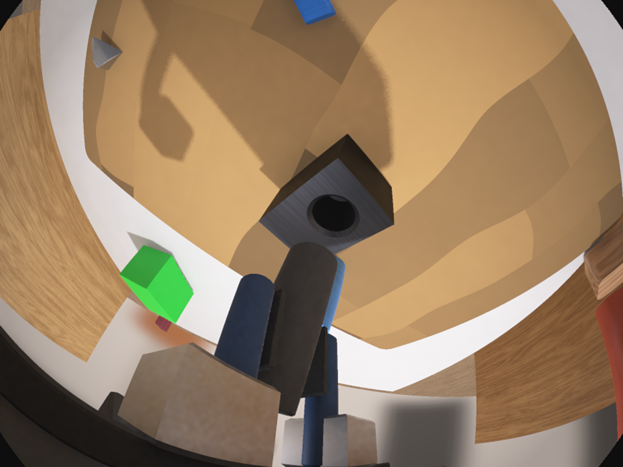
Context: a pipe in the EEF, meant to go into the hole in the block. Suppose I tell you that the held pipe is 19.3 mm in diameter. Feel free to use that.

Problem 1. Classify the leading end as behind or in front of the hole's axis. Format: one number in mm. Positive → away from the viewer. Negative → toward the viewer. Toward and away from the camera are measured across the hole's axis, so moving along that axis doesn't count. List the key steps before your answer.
Leading end at x=312, y=261, hole at x=332, y=217
Gap along the axis ≈ 23.5 mm
Pushed straight in, it lands at x=325, y=222
Its miss has a component of 7.5 px away from the viewer
Scale that way ≈ 1.75 px/mm
Offset = 7.5 / 1.75 = 4.3 mm
Answer: 4.3
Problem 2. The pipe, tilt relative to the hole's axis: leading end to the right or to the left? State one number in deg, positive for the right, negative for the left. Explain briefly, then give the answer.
Leading end at x=312, y=261
30 mm back along its center line: x=286, y=332
If it were straight, that would be at x=288, y=333
The difference has a component of 1.9 px to the left
At about 3.36 px/mm, that's 1.9 / 3.36 = 0.6 mm
Its back end leans asin(0.6 / 30) = 1° that way, so its leading end points to the right
Answer: 1
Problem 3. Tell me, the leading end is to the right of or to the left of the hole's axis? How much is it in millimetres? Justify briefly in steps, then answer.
Leading end at x=312, y=261, hole at x=332, y=217
Gap along the axis ≈ 23.5 mm
Pushed straight in, it lands at x=325, y=222
Its miss has a component of 5.7 px to the left
Scale that way ≈ 2.27 px/mm
Offset = 5.7 / 2.27 = 2.5 mm
Answer: 2.5 mm left
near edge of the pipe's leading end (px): x=317, y=243
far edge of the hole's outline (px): x=327, y=233
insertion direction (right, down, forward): [0.24, -0.64, 0.73]
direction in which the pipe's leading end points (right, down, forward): [0.26, -0.62, 0.74]
